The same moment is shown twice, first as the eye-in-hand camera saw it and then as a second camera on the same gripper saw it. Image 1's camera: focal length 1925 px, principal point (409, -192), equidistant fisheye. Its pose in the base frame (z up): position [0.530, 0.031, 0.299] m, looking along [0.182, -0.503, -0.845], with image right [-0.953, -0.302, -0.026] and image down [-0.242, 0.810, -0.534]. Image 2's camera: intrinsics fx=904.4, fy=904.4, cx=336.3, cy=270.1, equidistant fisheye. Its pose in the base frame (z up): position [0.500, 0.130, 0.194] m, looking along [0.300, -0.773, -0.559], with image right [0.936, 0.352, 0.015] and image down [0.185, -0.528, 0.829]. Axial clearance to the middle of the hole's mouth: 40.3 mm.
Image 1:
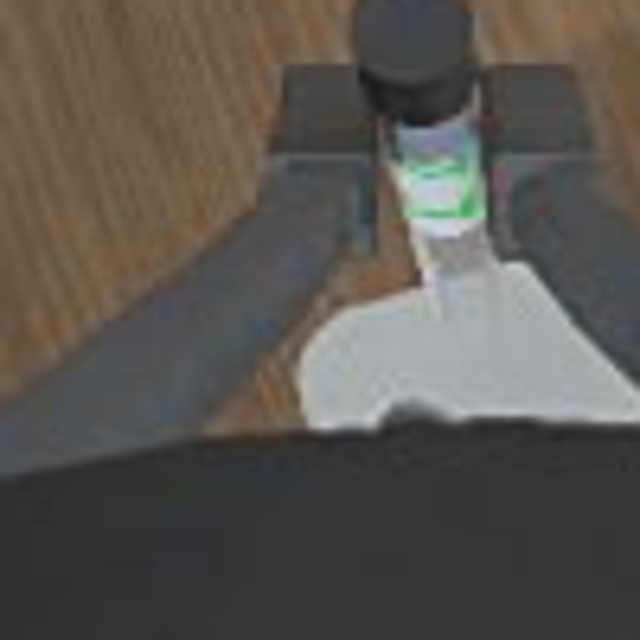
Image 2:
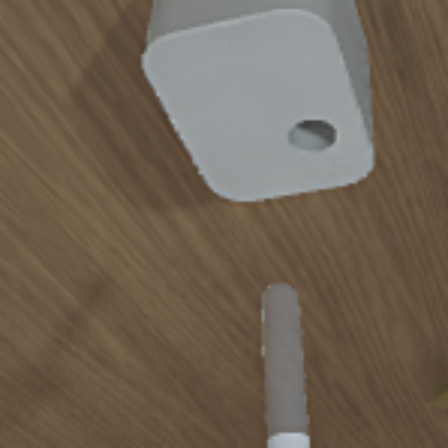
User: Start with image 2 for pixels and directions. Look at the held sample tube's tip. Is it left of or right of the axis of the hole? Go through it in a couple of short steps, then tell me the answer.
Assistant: Leading end at (279, 286), hole at (313, 137)
Gap along the axis ≈ 40.3 mm
Pushed straight in, it lands at (283, 152)
Its miss has a component of 29.7 px left
Scale that way ≈ 3.99 px/mm
Offset = 29.7 / 3.99 = 7.4 mm
Answer: left
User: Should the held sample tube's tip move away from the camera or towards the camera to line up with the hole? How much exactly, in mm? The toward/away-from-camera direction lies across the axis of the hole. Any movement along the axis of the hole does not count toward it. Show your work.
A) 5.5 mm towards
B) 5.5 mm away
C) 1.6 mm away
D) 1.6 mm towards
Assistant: Image 2: leading end at (279, 286), hole at (313, 137)
Image 1: leading end at (469, 309), hole at (414, 438)
Let g be the gap along the axis, d the offset away from image 2's camera, and s the offset to the right in image 2
s ≈ -7.5 mm
In image 2 it looks 33.5 mm out along the axis: 0.74 g + 0.67 d + 0.02 s = 33.5
In image 1 it looks 14.4 mm out along the axis: 0.24 g + 0.97 d + 0.09 s = 14.4
Solving: g = 40.5 mm, d = 5.5 mm
Answer: A
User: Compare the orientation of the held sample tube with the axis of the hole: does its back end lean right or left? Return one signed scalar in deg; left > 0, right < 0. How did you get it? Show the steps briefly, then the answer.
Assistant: Leading end at (279, 286)
30 mm back along its center line: (286, 406)
If it were straight, that would be at (277, 406)
The difference has a component of 9.2 px right
At about 4.76 px/mm, that's 9.2 / 4.76 = 1.9 mm
Its back end leans asin(1.9 / 30) = 4° that way, so its leading end points left
Answer: -4
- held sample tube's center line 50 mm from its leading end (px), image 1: (436, 150)
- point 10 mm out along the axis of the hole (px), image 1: (412, 420)
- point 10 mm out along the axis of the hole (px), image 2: (313, 168)
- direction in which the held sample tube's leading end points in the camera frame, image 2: [-0.08, -0.83, 0.55]
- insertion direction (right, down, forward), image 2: [-0.02, -0.83, 0.56]
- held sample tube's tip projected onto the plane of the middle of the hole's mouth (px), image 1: (468, 396)
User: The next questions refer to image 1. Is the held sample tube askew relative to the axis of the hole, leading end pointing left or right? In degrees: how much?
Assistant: right, 4°
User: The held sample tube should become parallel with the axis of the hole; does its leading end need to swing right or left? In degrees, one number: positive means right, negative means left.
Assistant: -4
